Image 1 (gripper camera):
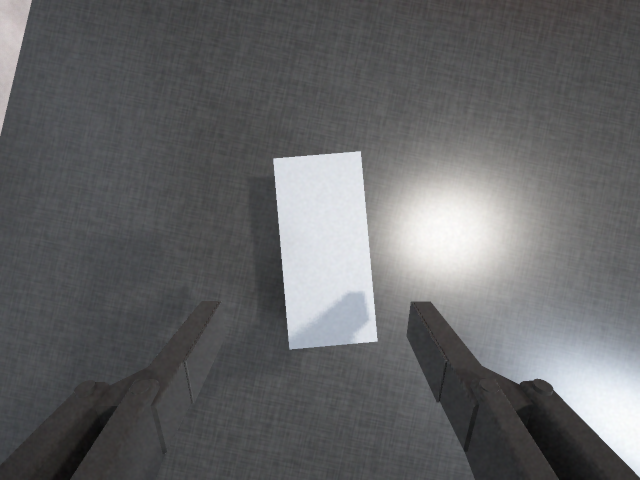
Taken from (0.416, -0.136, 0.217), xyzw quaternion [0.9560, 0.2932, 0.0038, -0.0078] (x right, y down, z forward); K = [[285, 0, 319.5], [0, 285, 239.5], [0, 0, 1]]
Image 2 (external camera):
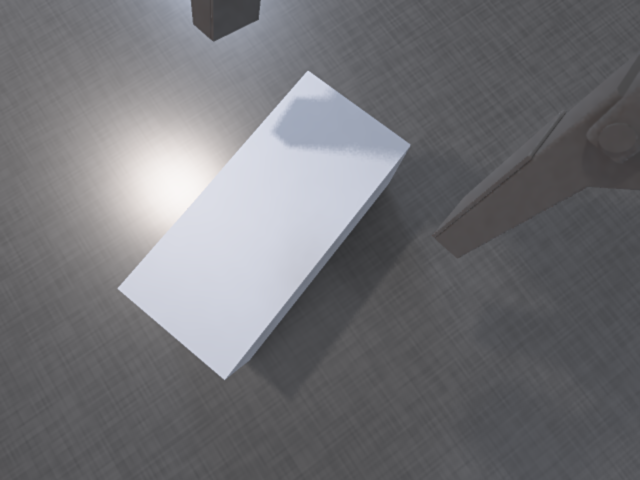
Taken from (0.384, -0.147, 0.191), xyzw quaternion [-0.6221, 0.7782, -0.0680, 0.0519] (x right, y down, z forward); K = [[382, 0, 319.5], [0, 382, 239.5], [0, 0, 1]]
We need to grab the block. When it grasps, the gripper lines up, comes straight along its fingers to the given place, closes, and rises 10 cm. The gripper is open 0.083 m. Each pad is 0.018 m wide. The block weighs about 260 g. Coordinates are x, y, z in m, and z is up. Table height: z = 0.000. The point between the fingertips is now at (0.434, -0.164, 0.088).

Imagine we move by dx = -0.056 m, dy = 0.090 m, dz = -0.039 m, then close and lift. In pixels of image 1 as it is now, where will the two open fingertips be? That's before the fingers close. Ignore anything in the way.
(253, 120) and (393, 121)

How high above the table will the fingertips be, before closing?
0.049 m

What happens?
The fingers miss it, and close on air.
